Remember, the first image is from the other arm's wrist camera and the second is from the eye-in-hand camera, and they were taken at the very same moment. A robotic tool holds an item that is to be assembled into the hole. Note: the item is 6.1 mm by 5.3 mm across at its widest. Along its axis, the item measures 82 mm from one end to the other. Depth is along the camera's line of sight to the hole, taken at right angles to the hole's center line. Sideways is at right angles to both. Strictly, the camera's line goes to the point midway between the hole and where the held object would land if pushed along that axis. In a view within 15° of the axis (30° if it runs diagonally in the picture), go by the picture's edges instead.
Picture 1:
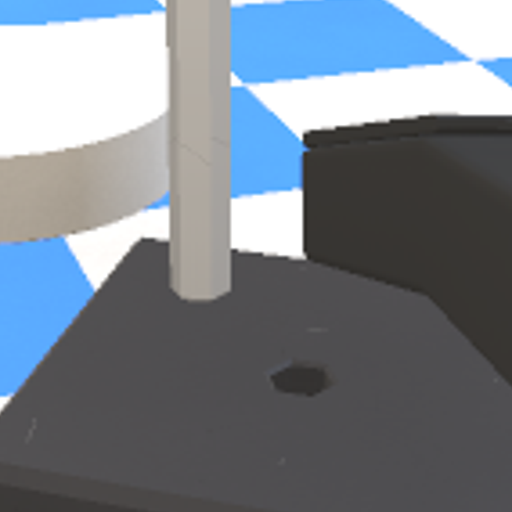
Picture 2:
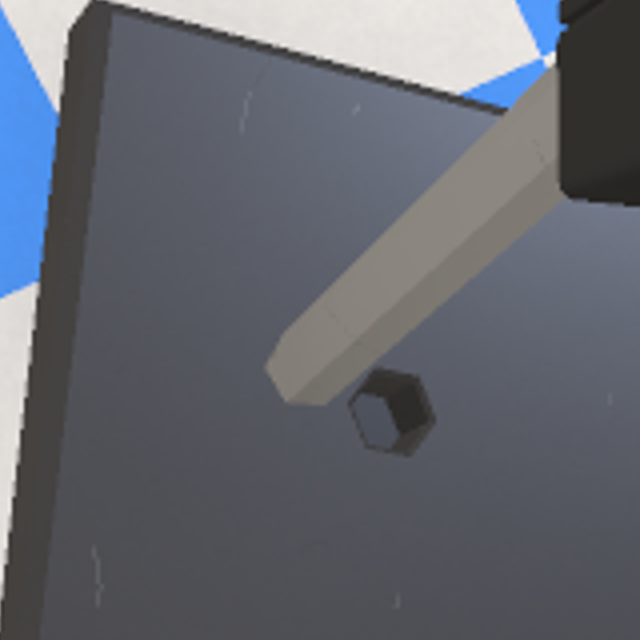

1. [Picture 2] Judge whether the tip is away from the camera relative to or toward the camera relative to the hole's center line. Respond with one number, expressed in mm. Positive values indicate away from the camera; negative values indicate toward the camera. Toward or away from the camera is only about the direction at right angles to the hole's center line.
-8.4

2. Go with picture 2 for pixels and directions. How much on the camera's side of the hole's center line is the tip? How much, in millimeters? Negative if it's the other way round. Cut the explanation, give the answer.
8.4

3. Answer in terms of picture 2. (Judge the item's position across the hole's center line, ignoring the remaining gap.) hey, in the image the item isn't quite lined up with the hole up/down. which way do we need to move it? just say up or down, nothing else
down

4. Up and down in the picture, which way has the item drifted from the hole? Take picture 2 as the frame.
Up

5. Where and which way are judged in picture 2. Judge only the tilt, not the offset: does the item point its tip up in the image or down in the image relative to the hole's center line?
down

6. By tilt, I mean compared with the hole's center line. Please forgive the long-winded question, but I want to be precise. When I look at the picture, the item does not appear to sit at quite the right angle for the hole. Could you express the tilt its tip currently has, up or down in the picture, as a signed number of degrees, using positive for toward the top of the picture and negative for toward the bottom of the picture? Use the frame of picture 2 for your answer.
-4°
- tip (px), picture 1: [200, 291]
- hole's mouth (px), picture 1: [301, 377]
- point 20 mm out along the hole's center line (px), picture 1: [306, 196]
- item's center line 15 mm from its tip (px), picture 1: [199, 148]
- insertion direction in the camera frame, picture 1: [-0.03, 0.90, 0.44]
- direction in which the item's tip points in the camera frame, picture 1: [-0.01, 0.93, 0.37]
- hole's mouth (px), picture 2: [392, 412]
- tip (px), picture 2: [302, 371]
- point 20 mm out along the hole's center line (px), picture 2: [488, 361]
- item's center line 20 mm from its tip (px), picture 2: [388, 291]
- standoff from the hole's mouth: 8.4 mm
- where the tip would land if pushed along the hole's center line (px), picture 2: [268, 392]
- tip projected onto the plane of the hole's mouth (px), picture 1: [201, 364]
